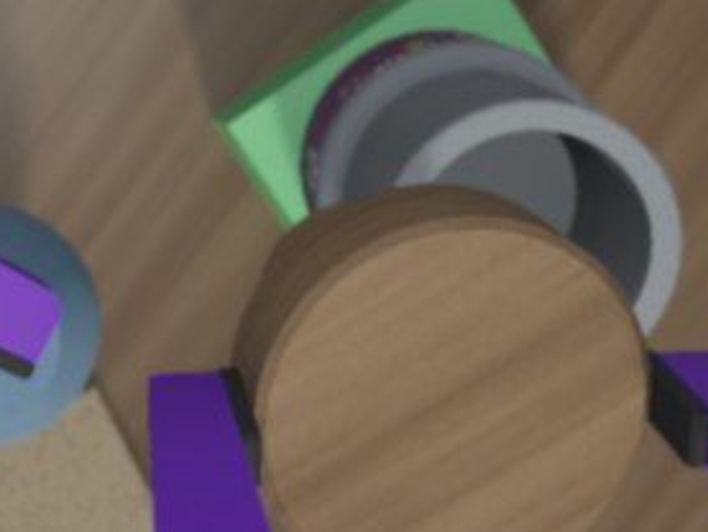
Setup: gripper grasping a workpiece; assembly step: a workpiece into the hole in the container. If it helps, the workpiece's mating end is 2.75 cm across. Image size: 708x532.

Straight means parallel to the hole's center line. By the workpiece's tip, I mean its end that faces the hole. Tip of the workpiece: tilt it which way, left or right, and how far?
9° to the right

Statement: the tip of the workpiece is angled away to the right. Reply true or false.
false

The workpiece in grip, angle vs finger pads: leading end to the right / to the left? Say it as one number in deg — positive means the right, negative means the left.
-3

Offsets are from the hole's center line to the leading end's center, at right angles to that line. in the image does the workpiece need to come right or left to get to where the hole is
right

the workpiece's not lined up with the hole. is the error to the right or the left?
to the left

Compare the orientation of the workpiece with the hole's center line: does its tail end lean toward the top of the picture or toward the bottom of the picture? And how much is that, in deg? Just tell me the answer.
5° down

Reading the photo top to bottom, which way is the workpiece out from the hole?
Toward the bottom

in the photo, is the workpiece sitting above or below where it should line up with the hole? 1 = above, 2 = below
2

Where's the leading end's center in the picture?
(352, 292)

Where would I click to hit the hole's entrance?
(528, 251)

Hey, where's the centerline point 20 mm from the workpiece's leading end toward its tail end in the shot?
(400, 349)

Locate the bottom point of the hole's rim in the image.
(520, 369)

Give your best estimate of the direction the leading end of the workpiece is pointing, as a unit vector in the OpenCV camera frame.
[-0.10, -0.34, 0.93]

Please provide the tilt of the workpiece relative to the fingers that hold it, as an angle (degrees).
4

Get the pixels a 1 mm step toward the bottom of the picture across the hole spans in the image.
8.6

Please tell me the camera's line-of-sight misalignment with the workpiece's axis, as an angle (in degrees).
23

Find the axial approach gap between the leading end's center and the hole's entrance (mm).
2

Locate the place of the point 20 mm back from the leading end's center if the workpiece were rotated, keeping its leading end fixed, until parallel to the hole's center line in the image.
(372, 332)

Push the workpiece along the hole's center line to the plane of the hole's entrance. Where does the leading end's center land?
(350, 288)

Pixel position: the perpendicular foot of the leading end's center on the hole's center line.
(532, 254)
